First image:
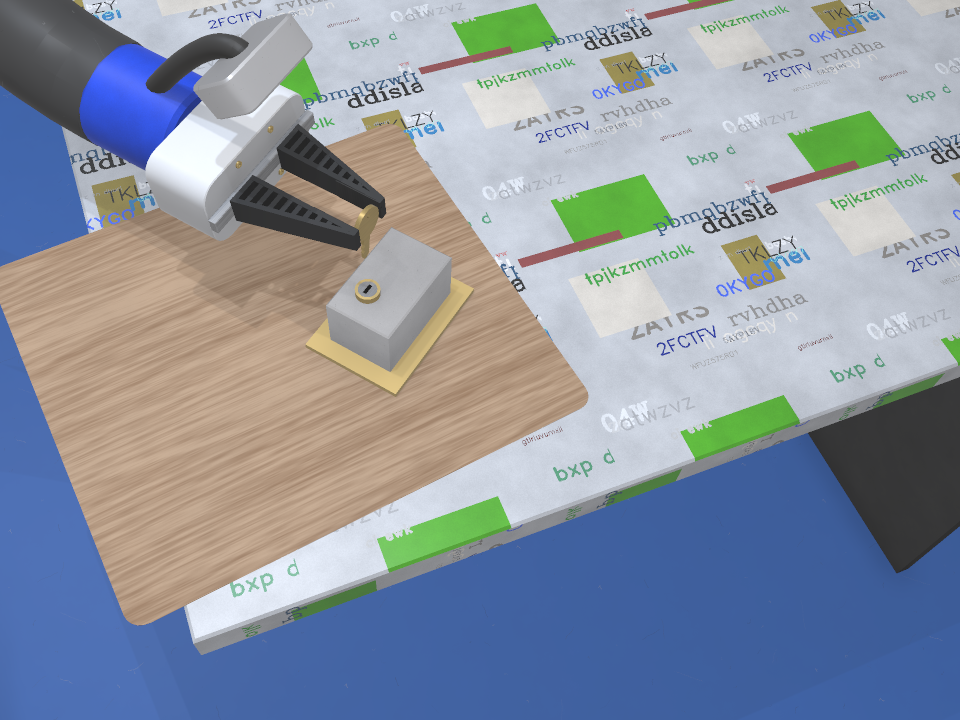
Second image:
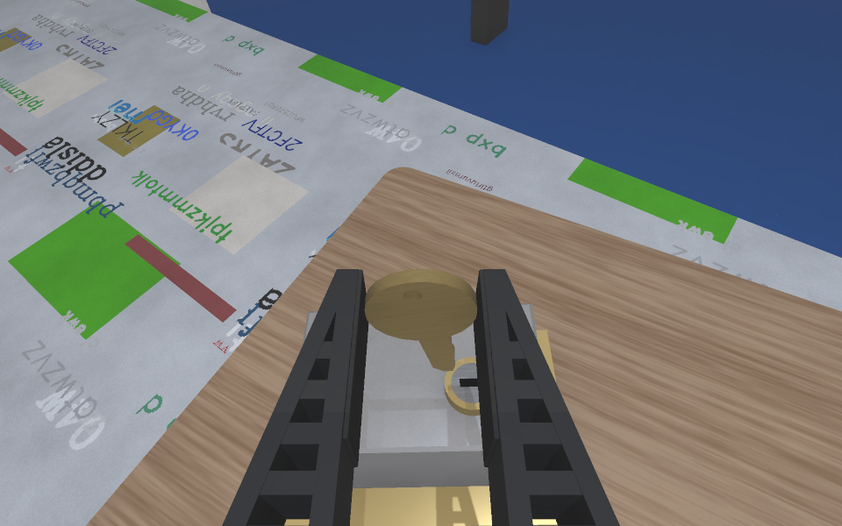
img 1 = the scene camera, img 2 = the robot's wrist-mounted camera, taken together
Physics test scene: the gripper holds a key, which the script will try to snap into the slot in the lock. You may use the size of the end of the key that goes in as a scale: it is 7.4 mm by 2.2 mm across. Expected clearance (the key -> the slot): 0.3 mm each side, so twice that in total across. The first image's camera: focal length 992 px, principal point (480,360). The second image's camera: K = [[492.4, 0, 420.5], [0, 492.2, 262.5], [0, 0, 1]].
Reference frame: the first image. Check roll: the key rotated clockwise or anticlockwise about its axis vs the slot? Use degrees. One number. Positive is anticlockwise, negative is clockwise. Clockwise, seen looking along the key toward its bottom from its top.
0

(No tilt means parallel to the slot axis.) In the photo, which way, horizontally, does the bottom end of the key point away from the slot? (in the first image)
Left

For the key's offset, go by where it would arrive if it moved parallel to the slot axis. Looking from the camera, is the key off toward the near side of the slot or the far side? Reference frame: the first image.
Far side

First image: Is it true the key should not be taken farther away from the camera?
Yes

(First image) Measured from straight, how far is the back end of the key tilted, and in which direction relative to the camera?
8°, away from the camera

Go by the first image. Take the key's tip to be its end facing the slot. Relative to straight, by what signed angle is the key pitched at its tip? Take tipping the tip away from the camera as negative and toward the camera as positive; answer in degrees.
+8°
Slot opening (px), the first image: (367,289)
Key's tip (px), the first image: (364,257)
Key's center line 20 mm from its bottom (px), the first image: (365,235)
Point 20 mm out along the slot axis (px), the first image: (366,271)
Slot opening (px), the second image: (472,382)
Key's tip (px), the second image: (448,367)
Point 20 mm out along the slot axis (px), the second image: (473,353)
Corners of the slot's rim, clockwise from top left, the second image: (459,378), (484,378), (485,386), (460,387)
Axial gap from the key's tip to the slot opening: 24 mm
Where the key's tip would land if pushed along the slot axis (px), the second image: (451,401)
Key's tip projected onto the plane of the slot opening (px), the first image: (366,278)

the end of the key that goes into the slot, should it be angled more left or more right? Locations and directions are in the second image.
left

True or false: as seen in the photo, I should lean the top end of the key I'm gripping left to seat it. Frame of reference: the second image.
False
